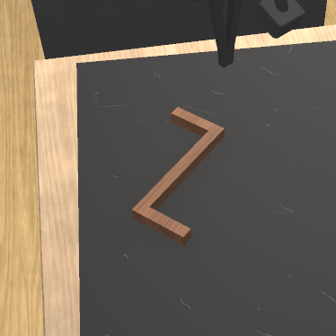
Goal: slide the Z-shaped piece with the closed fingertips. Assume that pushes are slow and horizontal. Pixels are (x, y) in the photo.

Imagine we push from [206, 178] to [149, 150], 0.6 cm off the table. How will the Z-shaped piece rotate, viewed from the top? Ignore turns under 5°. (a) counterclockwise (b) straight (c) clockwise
a
